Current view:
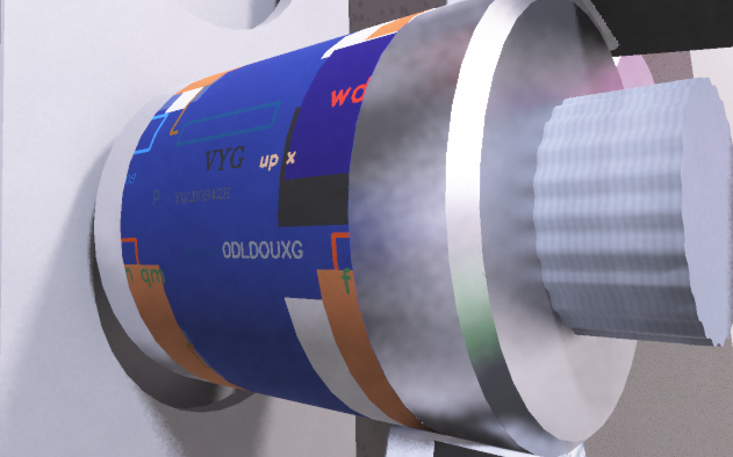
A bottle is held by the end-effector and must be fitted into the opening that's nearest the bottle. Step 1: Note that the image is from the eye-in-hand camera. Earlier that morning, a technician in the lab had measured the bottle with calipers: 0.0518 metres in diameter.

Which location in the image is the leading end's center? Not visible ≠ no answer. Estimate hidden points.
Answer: (216, 229)
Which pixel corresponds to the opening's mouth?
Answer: (219, 265)
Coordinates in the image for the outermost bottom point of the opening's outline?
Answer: (219, 409)
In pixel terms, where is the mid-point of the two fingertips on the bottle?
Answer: (452, 223)
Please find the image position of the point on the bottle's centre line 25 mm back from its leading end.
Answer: (326, 225)
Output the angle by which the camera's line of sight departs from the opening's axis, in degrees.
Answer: 42°
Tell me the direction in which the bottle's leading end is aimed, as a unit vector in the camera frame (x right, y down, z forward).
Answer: [-0.69, 0.04, 0.72]
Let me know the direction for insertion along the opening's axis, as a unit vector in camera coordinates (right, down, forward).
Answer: [-0.69, 0.04, 0.72]
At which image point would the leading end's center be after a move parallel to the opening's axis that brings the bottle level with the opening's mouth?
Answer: (203, 230)
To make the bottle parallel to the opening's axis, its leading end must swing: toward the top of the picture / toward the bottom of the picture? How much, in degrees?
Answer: 0°
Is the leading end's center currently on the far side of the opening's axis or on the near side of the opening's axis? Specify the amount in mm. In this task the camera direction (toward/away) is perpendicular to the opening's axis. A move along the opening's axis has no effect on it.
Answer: near side, 3.8 mm
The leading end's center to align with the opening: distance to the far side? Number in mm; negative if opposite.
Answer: 3.8
